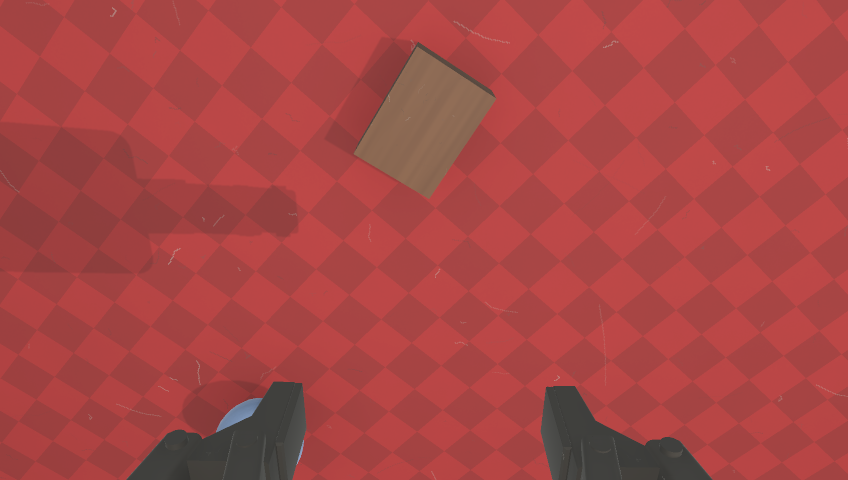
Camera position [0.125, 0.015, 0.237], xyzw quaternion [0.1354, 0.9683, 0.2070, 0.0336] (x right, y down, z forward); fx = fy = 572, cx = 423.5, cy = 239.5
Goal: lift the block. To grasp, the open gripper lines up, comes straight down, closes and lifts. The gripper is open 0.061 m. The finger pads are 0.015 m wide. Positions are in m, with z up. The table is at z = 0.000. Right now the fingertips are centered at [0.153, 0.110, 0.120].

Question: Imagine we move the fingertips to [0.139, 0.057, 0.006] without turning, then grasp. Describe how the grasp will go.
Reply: It's held firmly, and lifts cleanly.

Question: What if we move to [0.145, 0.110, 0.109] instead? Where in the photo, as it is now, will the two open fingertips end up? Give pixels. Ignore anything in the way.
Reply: [342, 372] and [565, 375]

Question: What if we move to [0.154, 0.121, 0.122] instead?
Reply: [314, 441] and [547, 445]
